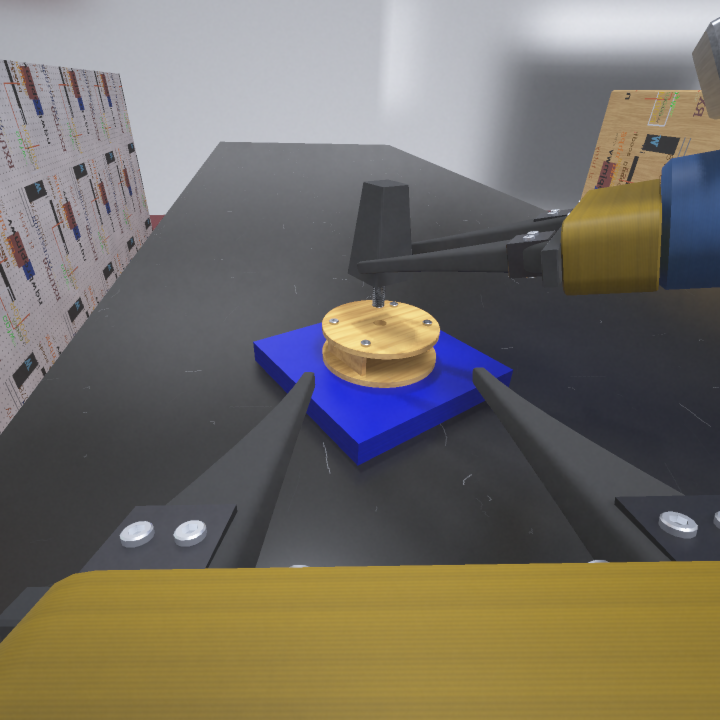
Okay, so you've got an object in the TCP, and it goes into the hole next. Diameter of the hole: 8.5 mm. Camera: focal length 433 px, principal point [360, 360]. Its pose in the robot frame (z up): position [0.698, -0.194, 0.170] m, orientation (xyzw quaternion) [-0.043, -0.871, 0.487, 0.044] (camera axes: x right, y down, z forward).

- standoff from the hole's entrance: 10.9 mm
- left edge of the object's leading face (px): [372, 305]
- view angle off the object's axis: 66°
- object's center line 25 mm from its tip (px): [380, 267]
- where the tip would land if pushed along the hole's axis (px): [377, 321]
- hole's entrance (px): [380, 322]
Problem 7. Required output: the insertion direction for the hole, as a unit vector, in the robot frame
[0.00, 0.00, -1.00]
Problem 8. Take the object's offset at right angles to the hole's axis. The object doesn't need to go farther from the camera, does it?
No, it doesn't.
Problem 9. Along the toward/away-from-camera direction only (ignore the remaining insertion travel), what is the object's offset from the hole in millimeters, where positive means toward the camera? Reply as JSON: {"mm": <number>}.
{"mm": -2.4}
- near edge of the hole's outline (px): [379, 325]
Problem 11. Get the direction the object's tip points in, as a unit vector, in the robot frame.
[0.00, 0.00, -1.00]
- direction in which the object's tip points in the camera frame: [-0.04, 0.85, 0.52]
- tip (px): [378, 305]
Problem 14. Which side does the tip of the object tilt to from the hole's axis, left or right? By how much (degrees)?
0°
